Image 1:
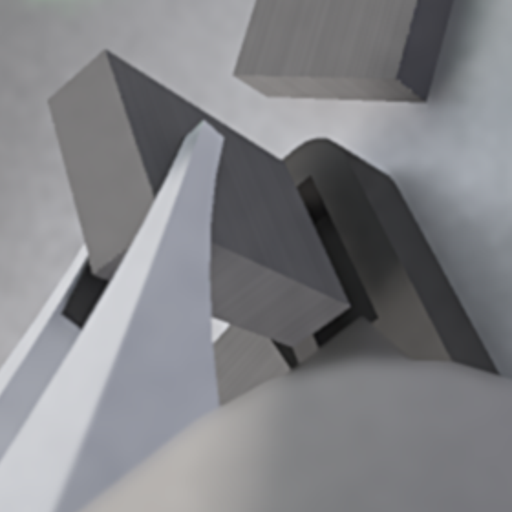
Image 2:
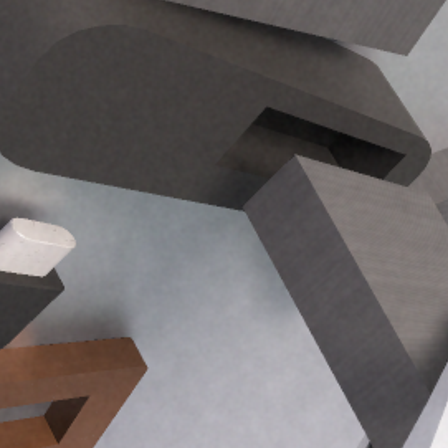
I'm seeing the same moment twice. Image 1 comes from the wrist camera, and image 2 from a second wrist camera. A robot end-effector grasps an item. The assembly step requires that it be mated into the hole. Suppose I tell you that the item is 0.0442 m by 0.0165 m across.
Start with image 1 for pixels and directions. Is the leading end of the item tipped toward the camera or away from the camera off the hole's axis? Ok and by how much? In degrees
Away, 1°
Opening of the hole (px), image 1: (316, 262)
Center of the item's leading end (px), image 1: (288, 250)
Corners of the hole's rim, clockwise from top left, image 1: (262, 214), (310, 174), (378, 318), (322, 359)
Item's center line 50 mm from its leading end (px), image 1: (138, 174)
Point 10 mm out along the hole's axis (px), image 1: (291, 252)
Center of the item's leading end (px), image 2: (343, 199)
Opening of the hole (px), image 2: (319, 159)
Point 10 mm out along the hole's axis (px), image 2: (341, 194)
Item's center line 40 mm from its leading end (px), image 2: (429, 349)
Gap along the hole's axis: 11.3 mm
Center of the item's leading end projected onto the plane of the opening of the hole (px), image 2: (319, 160)
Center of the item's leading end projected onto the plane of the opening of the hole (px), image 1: (317, 262)
